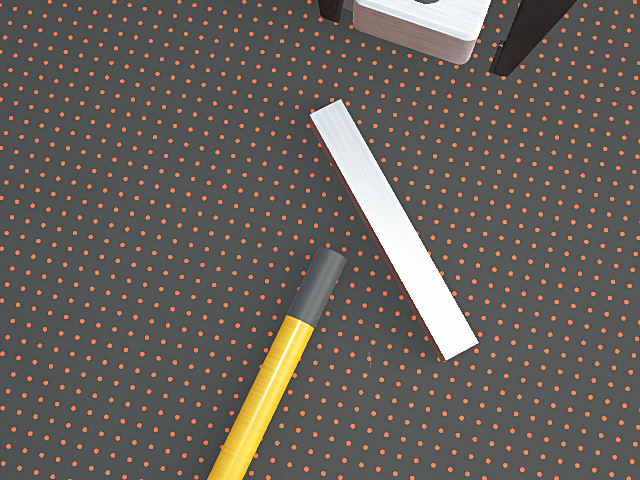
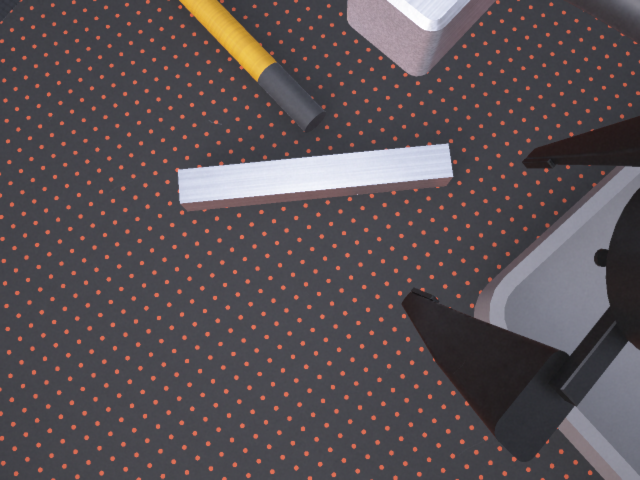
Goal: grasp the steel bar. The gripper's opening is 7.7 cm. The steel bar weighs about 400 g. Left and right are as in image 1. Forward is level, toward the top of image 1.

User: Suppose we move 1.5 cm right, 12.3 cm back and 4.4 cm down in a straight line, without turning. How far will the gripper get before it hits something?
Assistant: All the way
